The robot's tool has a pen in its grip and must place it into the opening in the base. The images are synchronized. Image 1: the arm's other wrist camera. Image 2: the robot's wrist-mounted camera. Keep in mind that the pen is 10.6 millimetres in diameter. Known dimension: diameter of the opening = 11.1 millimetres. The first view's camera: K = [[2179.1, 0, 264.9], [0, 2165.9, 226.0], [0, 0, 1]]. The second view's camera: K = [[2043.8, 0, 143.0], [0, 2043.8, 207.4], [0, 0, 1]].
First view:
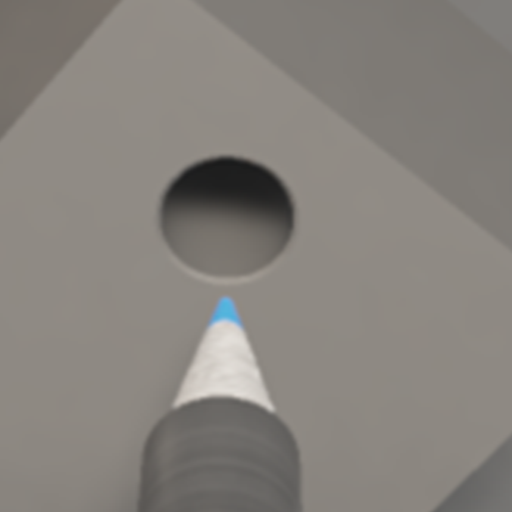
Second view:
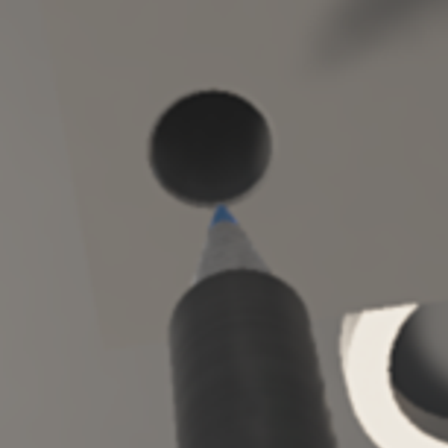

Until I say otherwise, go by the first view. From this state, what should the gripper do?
It's lined up and straight, so slide it straight in.
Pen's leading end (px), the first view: (225, 304)
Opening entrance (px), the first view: (226, 220)
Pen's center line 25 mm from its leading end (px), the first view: (220, 477)
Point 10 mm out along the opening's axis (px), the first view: (225, 275)
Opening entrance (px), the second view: (212, 148)
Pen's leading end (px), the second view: (221, 211)
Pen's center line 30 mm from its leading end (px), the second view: (246, 375)
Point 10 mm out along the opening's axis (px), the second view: (218, 189)
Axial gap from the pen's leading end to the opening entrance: 15 mm
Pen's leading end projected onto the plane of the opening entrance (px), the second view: (211, 147)
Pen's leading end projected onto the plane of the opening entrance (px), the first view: (227, 221)
